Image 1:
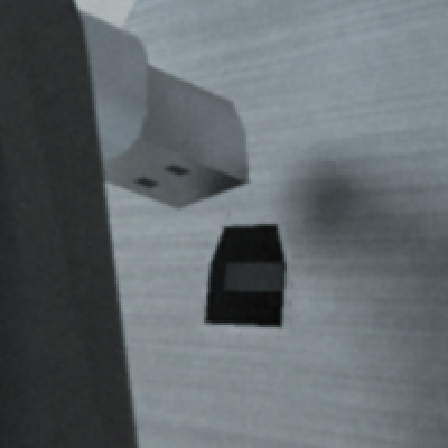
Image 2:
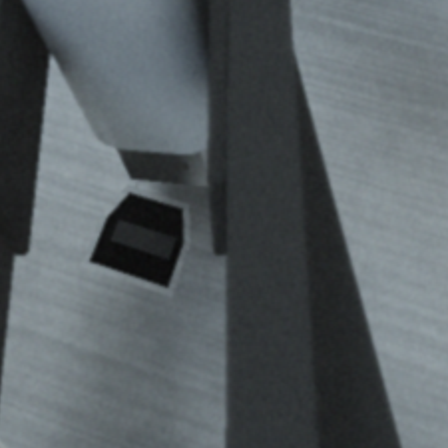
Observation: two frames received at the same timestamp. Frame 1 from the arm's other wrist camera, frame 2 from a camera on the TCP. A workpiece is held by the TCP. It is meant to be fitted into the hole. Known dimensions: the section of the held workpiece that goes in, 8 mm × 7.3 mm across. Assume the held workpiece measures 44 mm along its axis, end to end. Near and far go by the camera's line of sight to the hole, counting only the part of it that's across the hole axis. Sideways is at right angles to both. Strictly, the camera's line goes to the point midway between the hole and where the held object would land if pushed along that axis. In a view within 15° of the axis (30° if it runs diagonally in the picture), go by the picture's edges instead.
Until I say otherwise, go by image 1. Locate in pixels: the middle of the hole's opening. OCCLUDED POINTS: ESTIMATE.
(246,274)

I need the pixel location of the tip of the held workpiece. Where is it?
(212,154)

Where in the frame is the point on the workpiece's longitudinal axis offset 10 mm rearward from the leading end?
(119,115)

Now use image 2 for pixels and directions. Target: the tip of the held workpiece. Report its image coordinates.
(176,148)

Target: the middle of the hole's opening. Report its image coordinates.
(142,237)

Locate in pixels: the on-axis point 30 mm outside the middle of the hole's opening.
(83,126)

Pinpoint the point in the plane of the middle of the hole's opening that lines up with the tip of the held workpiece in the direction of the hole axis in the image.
(183,170)

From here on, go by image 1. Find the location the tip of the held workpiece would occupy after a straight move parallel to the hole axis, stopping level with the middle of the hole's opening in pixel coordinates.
(268,177)

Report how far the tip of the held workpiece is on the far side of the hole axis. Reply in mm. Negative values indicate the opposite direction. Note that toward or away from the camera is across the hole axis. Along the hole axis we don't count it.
0.8

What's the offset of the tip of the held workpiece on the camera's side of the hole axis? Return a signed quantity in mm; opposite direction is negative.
-0.8

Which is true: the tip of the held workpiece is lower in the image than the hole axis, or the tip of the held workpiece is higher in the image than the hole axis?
Higher

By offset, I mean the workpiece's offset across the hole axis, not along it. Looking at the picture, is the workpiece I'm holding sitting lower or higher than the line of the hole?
higher

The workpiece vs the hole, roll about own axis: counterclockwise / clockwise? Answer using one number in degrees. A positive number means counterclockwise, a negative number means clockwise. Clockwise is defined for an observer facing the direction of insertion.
12
